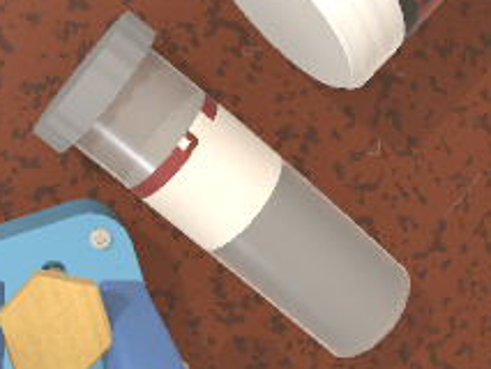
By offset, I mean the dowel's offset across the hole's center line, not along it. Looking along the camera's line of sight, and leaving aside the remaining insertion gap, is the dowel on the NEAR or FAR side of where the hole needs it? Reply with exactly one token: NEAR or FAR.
NEAR
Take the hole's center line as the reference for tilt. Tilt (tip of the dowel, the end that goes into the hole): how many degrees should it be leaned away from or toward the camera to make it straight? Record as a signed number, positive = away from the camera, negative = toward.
-3.4°
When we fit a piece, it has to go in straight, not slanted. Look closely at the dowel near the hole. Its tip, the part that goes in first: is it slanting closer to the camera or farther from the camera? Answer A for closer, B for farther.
B
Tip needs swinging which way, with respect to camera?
Toward the camera.
